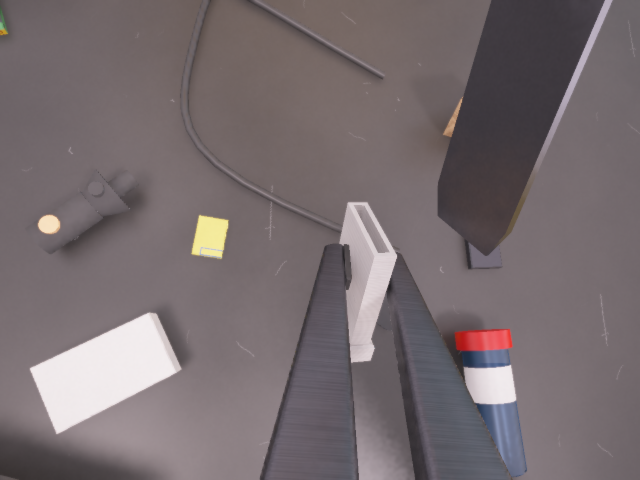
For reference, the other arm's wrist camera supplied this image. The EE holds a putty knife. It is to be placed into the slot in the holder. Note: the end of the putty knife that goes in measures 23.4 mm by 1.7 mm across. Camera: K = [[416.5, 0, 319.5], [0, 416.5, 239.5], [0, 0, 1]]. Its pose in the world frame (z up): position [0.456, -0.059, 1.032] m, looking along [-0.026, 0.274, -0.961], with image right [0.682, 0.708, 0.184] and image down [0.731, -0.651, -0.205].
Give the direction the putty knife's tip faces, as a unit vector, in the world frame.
[0.51, -0.45, -0.73]
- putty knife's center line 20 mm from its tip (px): [488, 157]
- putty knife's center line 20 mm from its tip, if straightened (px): [492, 159]
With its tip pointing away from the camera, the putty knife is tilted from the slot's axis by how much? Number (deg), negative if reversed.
-1
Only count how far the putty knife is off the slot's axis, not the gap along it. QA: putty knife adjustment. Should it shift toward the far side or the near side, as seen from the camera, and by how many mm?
Far side, 17.7 mm
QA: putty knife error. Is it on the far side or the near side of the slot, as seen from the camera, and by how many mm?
Near side, 17.7 mm
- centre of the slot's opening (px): [370, 227]
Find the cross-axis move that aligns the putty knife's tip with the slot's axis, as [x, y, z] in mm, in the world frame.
[-23.4, 4.3, -17.5]
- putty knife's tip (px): [461, 234]
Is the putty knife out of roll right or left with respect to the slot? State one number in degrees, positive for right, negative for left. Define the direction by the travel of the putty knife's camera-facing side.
+11
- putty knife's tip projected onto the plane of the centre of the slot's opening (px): [439, 286]
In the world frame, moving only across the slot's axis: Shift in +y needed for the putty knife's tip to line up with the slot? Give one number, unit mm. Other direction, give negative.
+4.3
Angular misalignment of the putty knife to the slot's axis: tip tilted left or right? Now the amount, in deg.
right, 2 degrees
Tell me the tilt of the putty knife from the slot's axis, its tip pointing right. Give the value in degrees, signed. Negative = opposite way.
+2
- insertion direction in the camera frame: [-0.14, 0.80, 0.58]
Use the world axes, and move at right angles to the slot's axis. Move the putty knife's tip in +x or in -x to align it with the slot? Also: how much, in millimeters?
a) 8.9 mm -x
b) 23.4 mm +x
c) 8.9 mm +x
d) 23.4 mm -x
d
